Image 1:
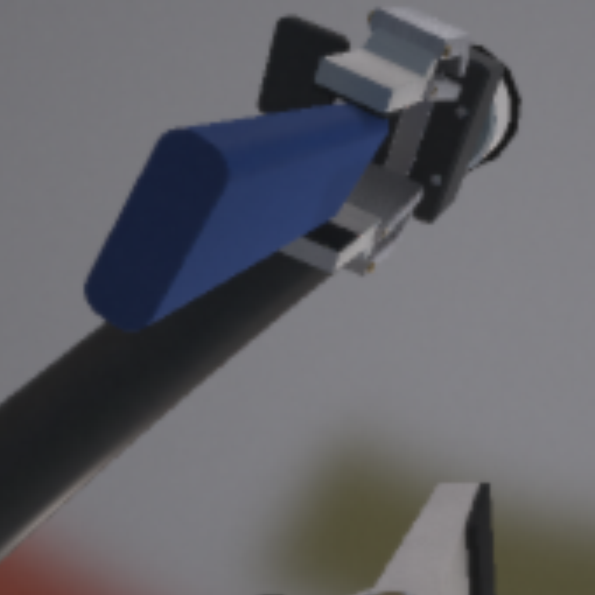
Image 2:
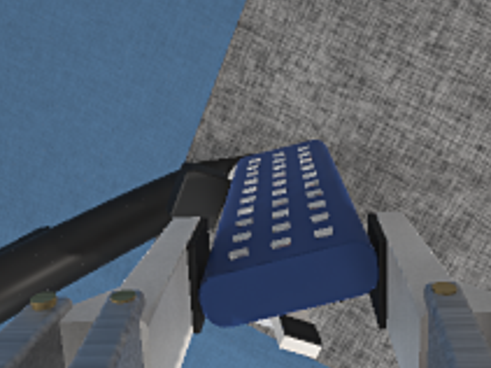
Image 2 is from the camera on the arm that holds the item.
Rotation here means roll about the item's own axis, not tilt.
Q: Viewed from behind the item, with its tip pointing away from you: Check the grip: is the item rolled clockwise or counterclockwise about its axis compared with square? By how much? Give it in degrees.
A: counterclockwise, 12.2 degrees

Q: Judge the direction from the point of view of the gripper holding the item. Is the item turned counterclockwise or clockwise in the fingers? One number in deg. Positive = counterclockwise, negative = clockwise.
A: 12.2
